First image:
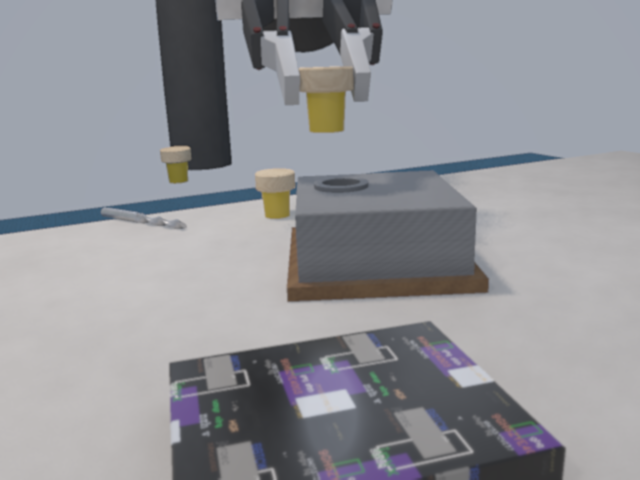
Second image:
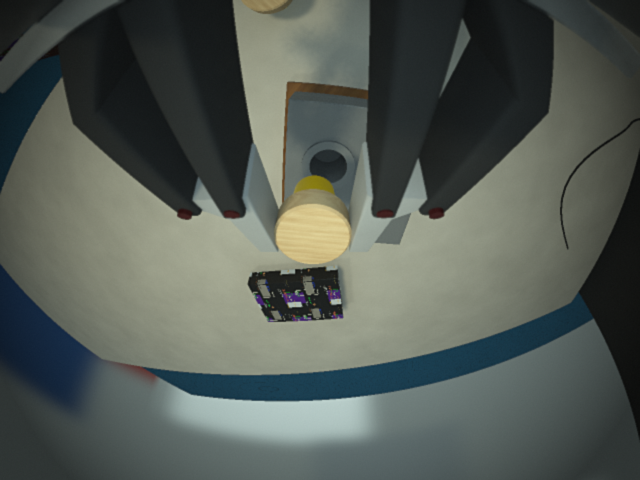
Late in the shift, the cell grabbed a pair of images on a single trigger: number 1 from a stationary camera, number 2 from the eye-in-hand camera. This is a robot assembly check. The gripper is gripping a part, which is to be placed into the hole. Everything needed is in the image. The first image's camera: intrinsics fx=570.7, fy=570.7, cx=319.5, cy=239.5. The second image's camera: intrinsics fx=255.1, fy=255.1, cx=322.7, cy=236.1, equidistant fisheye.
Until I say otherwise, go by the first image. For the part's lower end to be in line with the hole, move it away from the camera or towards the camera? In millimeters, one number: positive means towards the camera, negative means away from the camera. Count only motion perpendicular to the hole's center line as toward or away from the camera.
-1.9
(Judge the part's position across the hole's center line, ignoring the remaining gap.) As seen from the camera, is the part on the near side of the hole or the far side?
near
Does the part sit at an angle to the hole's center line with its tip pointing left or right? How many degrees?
1° left
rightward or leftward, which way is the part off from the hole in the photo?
leftward
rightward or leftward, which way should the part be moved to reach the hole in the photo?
rightward
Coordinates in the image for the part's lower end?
(326, 131)
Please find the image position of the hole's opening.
(341, 182)
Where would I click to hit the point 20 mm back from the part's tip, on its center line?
(325, 95)
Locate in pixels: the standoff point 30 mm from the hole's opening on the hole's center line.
(339, 130)
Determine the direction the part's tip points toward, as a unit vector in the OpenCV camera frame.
[0.03, 0.95, 0.30]
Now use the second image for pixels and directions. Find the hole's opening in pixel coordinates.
(328, 167)
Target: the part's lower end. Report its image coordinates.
(314, 193)
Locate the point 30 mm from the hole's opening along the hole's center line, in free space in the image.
(329, 191)
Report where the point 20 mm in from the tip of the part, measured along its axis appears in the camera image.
(313, 216)
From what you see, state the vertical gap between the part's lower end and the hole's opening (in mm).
30.3
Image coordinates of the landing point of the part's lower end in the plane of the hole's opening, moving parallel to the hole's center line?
(315, 168)
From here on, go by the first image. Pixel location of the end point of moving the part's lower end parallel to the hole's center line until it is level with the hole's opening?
(328, 183)
